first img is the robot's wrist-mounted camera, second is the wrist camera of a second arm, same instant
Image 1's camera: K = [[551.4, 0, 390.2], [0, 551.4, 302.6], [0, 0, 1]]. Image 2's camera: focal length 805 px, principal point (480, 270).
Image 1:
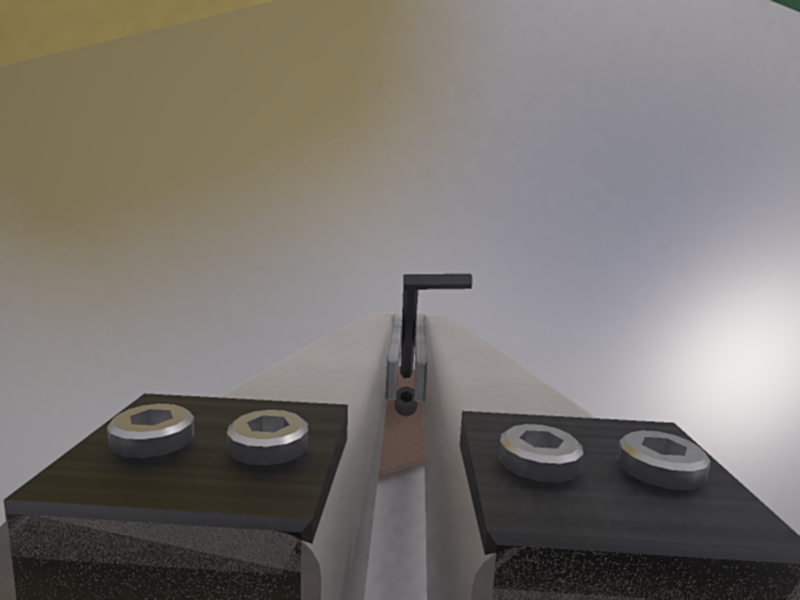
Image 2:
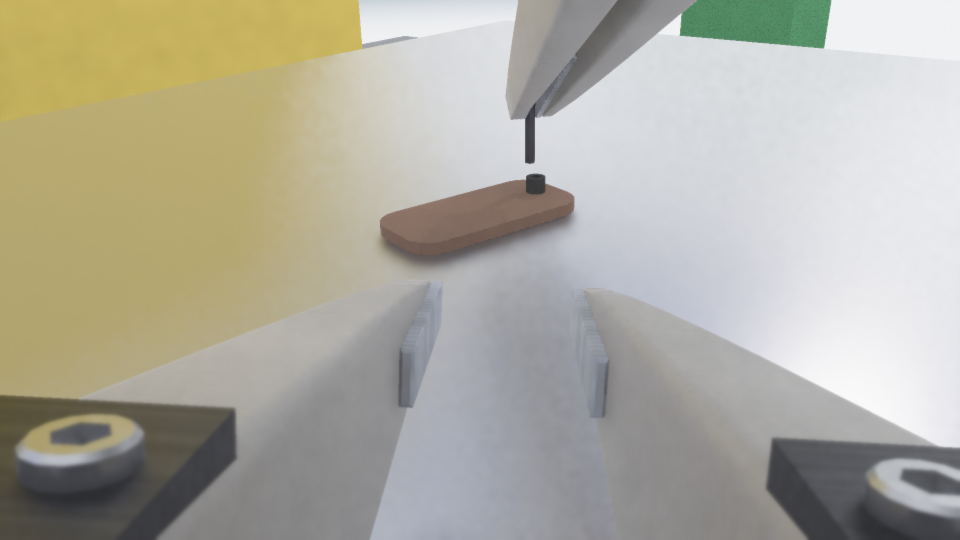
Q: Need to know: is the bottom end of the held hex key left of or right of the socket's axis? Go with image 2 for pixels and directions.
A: Left

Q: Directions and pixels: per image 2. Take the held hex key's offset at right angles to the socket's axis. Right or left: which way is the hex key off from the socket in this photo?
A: It's off to the left.

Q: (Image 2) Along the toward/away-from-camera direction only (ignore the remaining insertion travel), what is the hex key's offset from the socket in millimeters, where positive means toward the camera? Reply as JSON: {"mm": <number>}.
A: {"mm": -5.4}

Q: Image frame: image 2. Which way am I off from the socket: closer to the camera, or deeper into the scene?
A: Deeper into the scene.

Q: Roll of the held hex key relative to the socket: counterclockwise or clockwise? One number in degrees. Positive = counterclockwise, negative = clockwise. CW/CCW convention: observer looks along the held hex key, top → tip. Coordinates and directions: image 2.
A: -17
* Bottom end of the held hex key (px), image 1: (406, 373)
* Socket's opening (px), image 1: (406, 396)
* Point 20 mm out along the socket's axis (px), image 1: (408, 359)
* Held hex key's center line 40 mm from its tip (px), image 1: (410, 287)
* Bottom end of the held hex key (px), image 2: (529, 162)
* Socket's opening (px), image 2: (535, 176)
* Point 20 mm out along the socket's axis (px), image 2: (536, 122)
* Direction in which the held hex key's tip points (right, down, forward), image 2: [0.02, 0.91, 0.42]
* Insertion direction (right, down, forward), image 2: [0.02, 0.91, 0.42]
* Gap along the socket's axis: 3.6 mm
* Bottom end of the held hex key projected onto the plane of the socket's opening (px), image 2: (529, 171)
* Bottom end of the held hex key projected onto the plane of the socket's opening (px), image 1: (406, 380)
